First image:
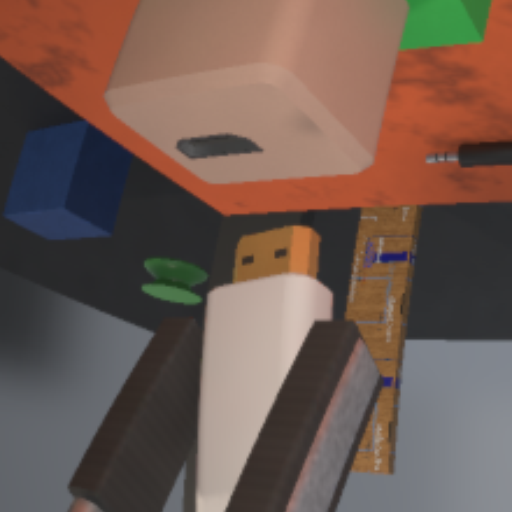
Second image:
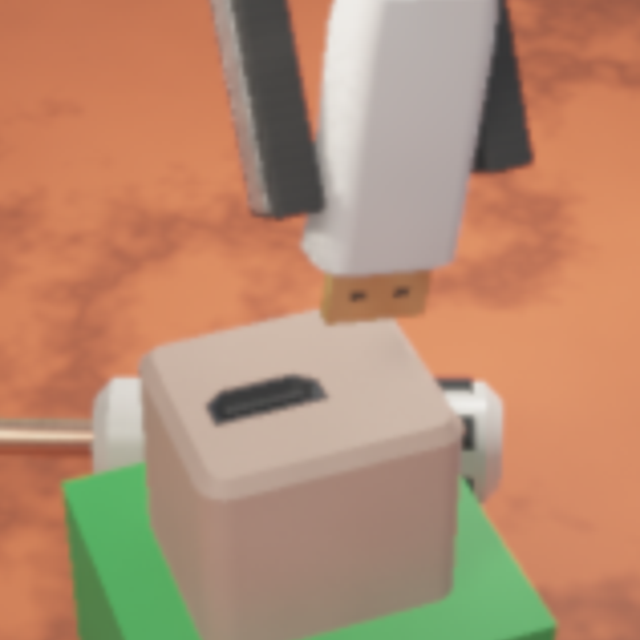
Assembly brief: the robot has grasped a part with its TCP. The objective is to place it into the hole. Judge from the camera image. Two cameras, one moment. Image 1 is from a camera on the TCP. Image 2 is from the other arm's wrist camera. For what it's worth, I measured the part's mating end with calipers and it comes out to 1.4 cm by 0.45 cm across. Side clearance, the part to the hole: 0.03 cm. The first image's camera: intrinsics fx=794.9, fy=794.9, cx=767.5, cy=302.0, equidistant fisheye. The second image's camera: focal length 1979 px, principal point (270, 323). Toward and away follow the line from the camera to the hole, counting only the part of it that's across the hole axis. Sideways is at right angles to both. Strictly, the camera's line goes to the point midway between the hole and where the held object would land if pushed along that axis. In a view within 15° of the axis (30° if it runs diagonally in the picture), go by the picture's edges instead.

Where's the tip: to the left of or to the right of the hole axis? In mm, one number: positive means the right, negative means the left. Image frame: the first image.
13
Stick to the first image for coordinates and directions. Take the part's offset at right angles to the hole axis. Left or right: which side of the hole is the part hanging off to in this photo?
right
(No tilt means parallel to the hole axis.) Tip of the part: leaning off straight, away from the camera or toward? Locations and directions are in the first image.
Away
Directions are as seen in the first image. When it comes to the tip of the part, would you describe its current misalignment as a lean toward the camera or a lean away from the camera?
Away
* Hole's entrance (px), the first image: (214, 145)
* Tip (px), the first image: (274, 236)
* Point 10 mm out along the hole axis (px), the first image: (199, 204)
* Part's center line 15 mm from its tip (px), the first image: (266, 331)
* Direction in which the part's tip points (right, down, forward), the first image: [-0.15, -0.93, 0.34]
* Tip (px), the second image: (369, 313)
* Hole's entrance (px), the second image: (264, 397)
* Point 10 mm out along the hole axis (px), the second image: (262, 340)
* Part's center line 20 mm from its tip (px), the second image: (389, 178)
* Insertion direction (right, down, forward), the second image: [0.01, 0.79, 0.62]
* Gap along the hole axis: 14 mm
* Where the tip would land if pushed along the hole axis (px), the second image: (367, 394)
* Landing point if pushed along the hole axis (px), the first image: (293, 151)
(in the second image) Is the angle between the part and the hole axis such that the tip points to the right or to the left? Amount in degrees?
7° left
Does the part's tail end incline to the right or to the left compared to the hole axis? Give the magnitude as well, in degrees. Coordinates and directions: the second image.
7° right
